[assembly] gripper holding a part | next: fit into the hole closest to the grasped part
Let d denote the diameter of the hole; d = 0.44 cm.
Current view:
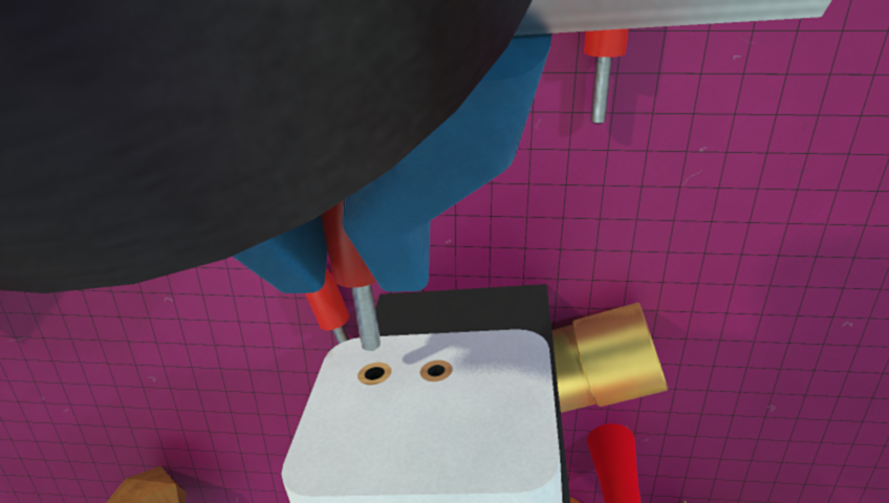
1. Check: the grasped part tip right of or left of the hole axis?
Right
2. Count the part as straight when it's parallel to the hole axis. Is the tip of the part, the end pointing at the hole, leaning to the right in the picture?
No
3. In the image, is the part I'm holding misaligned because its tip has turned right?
No
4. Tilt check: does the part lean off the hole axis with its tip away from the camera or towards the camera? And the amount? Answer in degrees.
Away, 1 deg
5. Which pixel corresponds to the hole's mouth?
[374, 373]
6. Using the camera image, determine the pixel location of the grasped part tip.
[371, 346]
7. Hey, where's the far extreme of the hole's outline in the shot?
[373, 367]
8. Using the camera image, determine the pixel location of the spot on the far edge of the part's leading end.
[370, 342]
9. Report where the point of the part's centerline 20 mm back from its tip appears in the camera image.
[357, 264]
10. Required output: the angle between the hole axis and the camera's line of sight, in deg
52 deg
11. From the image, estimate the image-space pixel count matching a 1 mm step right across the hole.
4.7
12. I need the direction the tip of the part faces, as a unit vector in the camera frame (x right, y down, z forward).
[0.07, 0.87, 0.49]
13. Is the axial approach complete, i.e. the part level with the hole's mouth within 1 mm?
No
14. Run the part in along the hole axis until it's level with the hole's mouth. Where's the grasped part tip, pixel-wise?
[377, 374]
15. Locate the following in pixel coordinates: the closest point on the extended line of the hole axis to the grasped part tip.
[368, 345]
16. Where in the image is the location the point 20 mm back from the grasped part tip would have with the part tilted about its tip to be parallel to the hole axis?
[352, 264]
